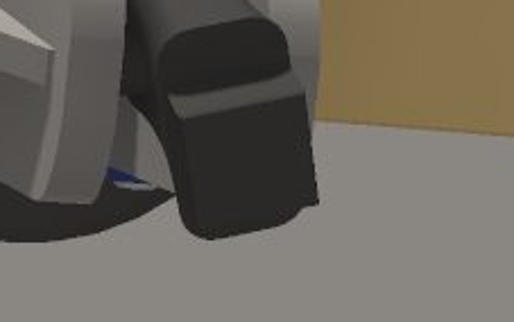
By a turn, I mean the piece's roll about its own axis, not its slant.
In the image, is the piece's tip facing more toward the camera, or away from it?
Toward

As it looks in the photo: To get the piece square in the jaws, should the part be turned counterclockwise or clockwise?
Clockwise

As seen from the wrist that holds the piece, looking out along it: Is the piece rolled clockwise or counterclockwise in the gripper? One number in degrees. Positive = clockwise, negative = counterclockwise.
17

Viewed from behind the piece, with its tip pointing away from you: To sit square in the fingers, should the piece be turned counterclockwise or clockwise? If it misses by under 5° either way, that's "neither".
Counterclockwise
